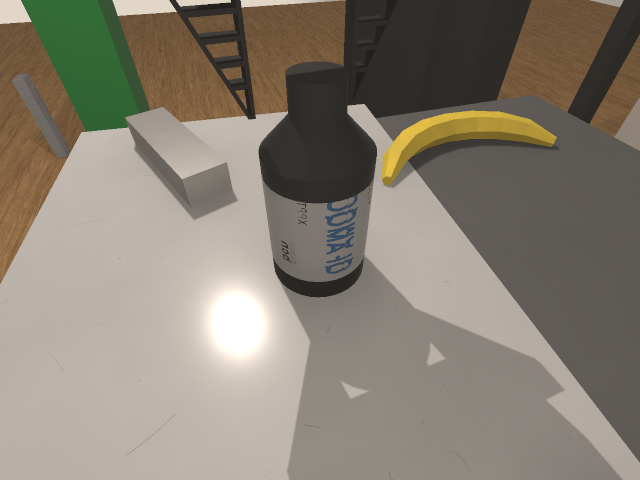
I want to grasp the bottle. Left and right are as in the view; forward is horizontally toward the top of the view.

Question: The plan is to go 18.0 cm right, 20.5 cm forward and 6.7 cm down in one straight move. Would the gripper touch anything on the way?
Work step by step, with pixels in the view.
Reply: Path of the gripper's tip: (301, 106) to (481, 86)
Height above the table: 10.1 cm to 3.4 cm
Nothing is in the way.
Answer: No
